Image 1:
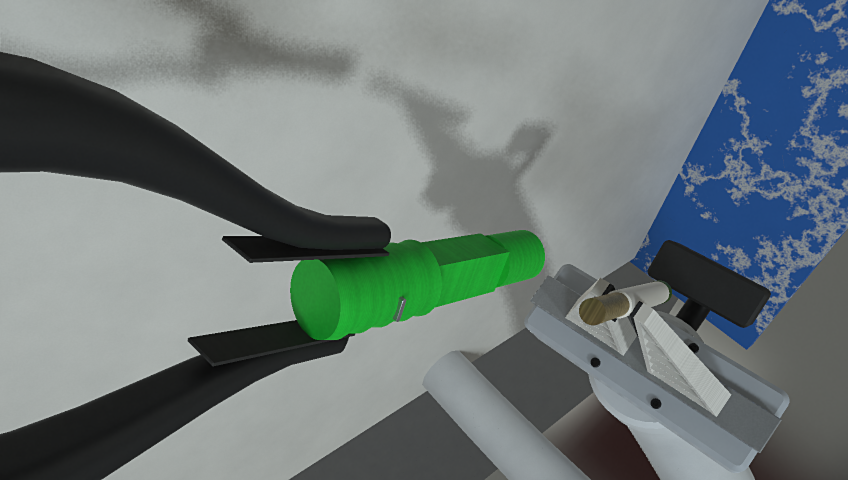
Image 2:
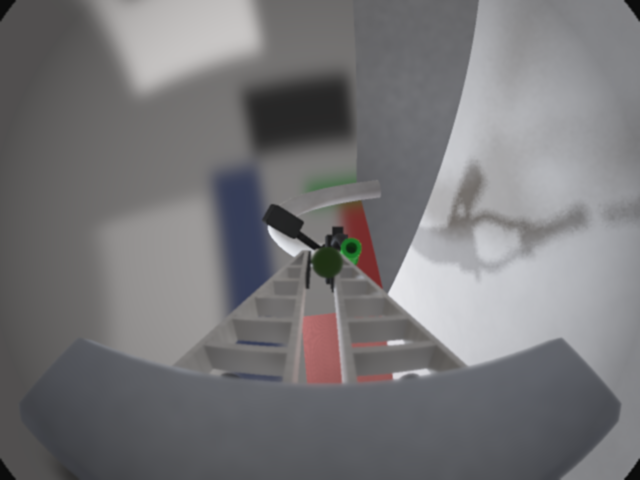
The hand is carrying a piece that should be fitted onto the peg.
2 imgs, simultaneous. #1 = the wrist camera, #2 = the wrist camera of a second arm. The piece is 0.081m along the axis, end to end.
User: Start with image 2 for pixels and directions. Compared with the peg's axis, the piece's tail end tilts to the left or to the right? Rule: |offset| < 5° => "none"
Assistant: Right
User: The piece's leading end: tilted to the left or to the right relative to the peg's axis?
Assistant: Left
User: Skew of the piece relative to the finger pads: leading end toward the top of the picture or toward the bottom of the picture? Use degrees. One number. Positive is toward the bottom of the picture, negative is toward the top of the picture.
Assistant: -10
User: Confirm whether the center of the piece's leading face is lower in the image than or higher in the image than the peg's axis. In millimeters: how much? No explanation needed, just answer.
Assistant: Higher, 5.8 mm
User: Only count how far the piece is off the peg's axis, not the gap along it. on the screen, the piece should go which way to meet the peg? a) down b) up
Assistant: a
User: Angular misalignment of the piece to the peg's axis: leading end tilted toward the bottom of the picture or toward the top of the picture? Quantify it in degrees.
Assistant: Up, 11°
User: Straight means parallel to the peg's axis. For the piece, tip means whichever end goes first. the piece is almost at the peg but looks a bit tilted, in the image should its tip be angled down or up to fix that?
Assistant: its tip should be angled down.
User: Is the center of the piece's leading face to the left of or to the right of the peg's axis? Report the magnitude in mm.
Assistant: Right, 25.6 mm
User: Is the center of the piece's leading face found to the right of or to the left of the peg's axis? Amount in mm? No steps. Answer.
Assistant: Right, 25.6 mm
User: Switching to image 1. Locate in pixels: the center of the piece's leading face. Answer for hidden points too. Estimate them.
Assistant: [524, 254]
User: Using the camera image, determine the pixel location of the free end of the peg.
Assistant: [592, 311]
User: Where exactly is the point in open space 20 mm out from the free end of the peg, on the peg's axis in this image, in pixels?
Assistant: [569, 318]
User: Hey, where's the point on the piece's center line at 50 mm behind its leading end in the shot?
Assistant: [412, 278]
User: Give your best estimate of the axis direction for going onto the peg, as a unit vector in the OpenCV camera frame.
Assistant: [0.54, 0.02, 0.84]
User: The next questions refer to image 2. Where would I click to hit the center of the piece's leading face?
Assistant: [351, 247]
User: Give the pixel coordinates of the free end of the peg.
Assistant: [317, 255]
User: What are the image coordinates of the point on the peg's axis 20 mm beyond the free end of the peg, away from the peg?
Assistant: [317, 255]
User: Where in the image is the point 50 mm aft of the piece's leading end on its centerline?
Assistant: [348, 258]
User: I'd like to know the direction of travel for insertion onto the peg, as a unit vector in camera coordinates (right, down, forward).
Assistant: [0.04, -0.04, -1.00]
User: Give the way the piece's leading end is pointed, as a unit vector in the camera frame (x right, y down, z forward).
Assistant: [-0.07, -0.23, -0.97]
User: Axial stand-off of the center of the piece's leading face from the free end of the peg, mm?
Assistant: 6.4 mm
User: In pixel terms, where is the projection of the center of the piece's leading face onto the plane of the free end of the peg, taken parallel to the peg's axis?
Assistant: [352, 247]
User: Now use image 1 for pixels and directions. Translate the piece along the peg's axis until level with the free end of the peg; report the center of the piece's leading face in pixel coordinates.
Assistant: [532, 254]
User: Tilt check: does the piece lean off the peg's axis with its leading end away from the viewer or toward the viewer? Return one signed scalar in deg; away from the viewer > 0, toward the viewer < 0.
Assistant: -12
